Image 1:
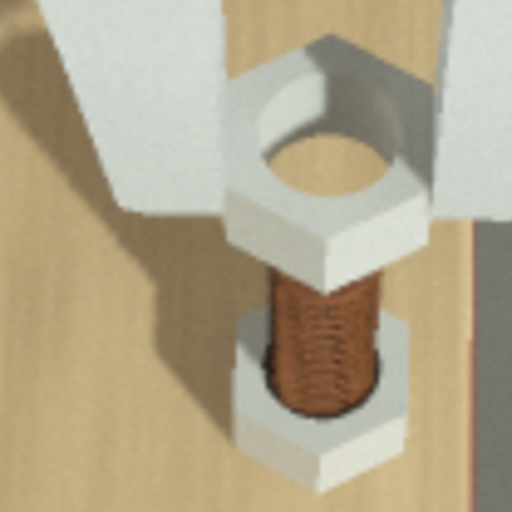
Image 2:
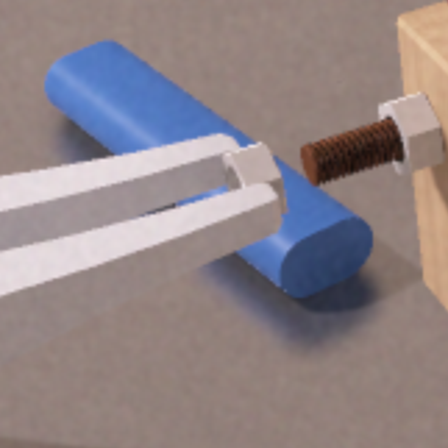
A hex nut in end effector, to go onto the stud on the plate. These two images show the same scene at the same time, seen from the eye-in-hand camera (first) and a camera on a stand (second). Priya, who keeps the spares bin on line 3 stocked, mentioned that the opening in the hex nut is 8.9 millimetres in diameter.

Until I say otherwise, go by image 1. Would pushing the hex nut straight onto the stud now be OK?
Yes. It's lined up and straight, so push it straight on.
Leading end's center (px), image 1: (327, 194)
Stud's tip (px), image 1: (325, 250)
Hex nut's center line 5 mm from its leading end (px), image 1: (328, 151)
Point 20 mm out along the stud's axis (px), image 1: (331, 73)
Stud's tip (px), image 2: (308, 166)
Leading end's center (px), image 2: (272, 177)
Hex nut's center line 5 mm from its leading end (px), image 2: (246, 186)
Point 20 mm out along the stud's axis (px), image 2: (202, 199)
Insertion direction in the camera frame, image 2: [0.93, -0.31, 0.20]
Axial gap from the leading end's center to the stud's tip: 6.8 mm
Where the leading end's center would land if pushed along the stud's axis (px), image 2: (308, 166)
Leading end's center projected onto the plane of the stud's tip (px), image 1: (325, 249)
